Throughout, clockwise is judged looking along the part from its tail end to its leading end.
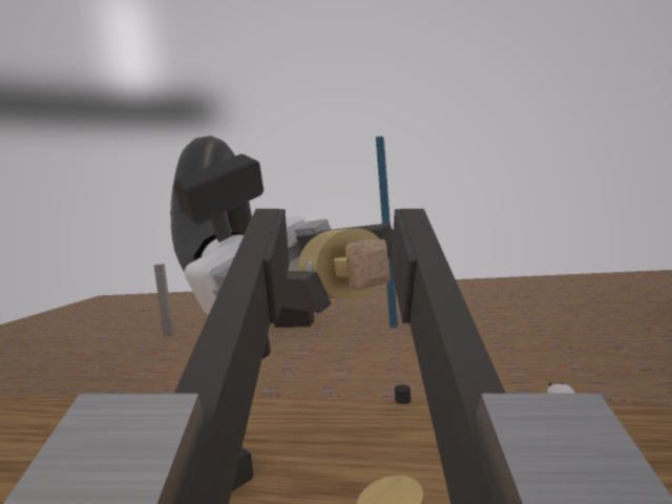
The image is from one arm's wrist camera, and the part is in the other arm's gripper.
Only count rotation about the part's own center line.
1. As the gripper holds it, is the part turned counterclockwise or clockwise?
Counterclockwise
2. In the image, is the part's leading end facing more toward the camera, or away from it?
Toward
